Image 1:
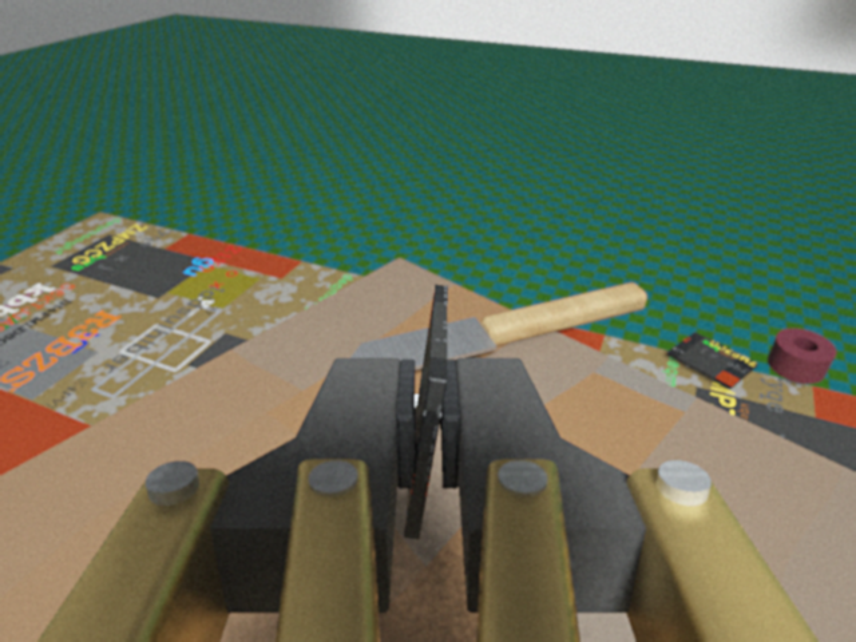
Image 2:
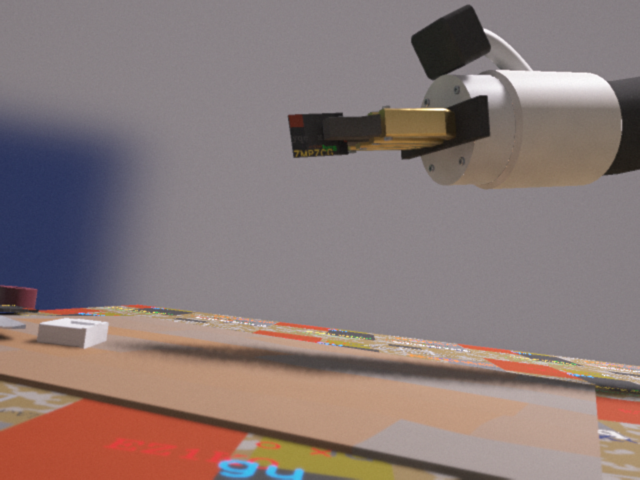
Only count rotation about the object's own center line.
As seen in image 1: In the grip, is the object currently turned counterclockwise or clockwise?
clockwise
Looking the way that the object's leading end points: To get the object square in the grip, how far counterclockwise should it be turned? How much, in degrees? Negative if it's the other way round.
+8
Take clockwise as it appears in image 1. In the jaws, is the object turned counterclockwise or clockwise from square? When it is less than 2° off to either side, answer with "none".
clockwise
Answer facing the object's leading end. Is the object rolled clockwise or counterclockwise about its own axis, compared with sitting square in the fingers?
counterclockwise
